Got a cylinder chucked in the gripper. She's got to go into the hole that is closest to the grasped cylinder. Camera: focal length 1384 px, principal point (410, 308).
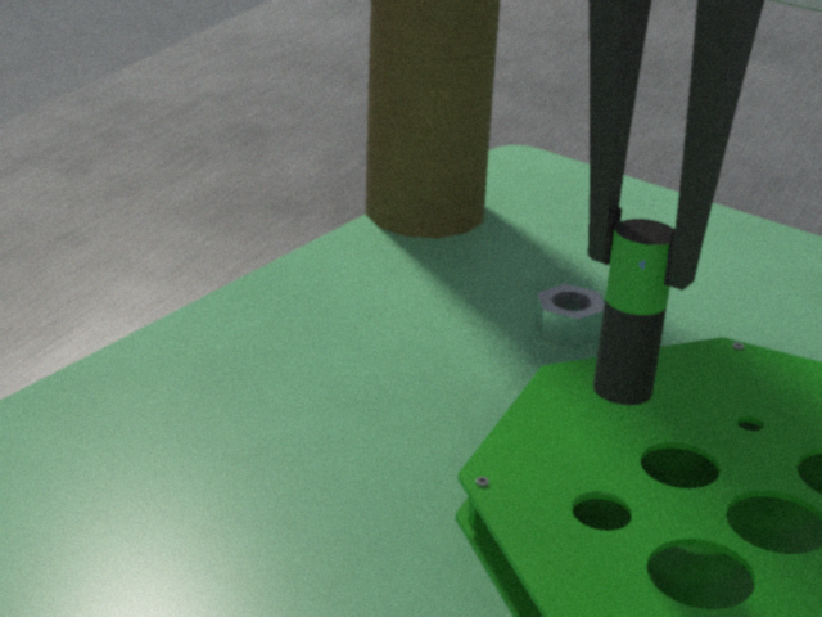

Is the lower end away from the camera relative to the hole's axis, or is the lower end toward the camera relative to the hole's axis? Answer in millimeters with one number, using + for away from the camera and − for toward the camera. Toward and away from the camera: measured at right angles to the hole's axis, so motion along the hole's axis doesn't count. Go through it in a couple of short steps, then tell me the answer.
Lower end at (622, 389), hole at (602, 510)
Gap along the axis ≈ 40.9 mm
Pushed straight in, it lands at (608, 498)
Its miss has a component of 12.7 px away from the camera
Scale that way ≈ 1.91 px/mm
Offset = 12.7 / 1.91 = 6.6 mm
Final answer: +6.6
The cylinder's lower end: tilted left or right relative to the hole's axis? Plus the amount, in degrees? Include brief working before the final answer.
Lower end at (622, 389)
50 mm back along its center line: (645, 239)
If it were straight, that would be at (641, 240)
The difference has a component of 3.6 px right
At about 3.56 px/mm, that's 3.6 / 3.56 = 1.0 mm
Its back end leans asin(1.0 / 50) = 1° that way, so its lower end points left
Final answer: left, 1°
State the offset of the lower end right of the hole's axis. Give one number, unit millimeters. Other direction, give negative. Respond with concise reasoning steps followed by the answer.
Lower end at (622, 389), hole at (602, 510)
Gap along the axis ≈ 40.9 mm
Pushed straight in, it lands at (608, 498)
Its miss has a component of 4.7 px right
Scale that way ≈ 3.22 px/mm
Offset = 4.7 / 3.22 = 1.5 mm
Final answer: +1.5
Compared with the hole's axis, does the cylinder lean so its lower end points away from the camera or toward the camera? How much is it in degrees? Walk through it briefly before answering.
Lower end at (622, 389)
50 mm back along its center line: (645, 239)
If it were straight, that would be at (641, 240)
The difference has a component of 2.4 px away from the camera
At about 1.53 px/mm, that's 2.4 / 1.53 = 1.6 mm
Its back end leans asin(1.6 / 50) = 2° that way, so its lower end points toward the camera
Final answer: toward, 2°
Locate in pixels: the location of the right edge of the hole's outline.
(632, 514)
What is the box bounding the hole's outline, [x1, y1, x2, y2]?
[572, 492, 632, 529]
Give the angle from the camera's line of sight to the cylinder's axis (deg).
60°
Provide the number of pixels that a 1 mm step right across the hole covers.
3.2
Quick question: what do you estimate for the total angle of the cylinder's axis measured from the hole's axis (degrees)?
2°
